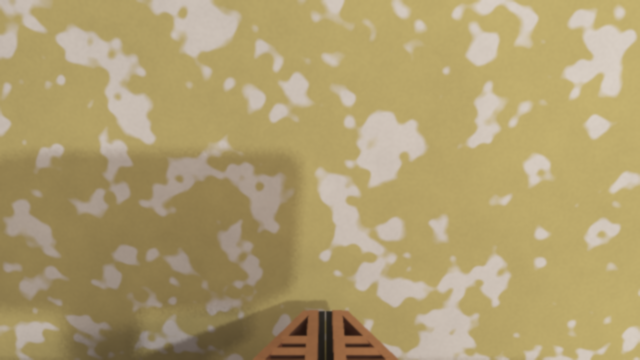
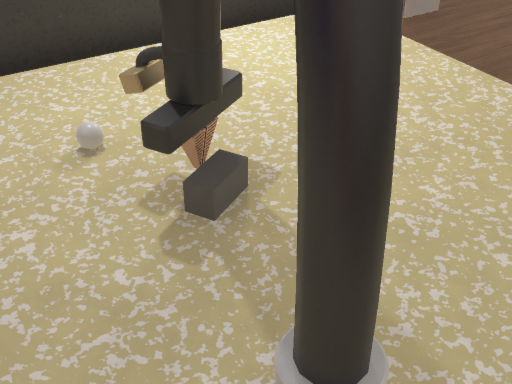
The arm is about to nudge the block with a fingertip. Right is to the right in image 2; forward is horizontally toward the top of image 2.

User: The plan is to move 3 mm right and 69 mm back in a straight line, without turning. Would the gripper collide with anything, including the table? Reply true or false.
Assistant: true
